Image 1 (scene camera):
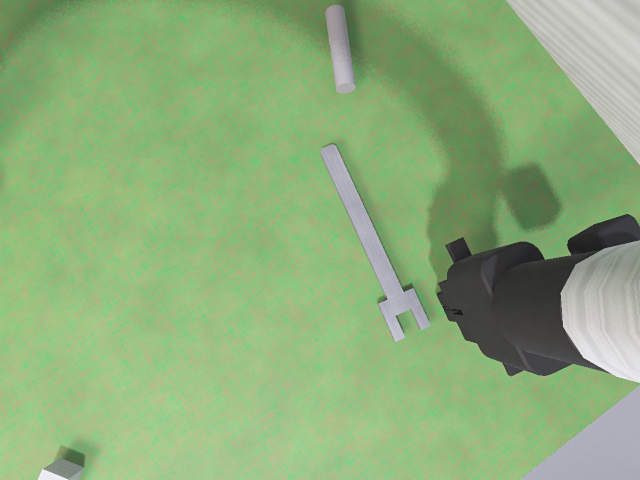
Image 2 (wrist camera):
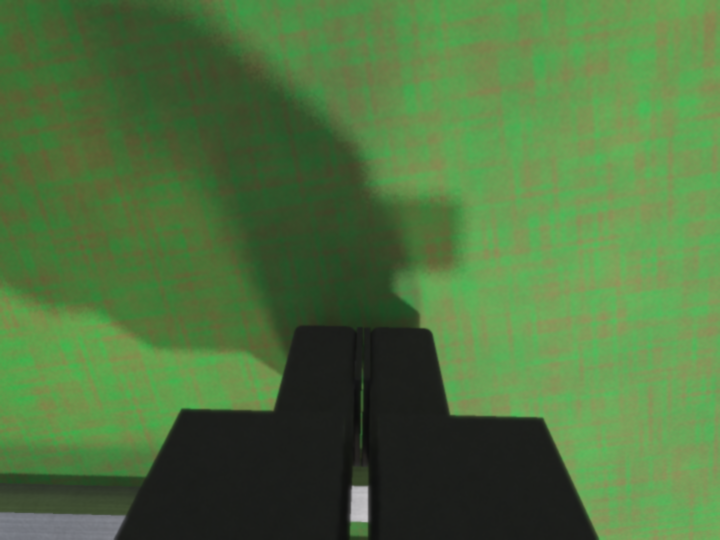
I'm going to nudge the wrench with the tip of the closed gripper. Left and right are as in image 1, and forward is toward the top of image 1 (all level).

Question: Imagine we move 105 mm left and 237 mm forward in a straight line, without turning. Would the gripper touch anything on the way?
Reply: Yes.
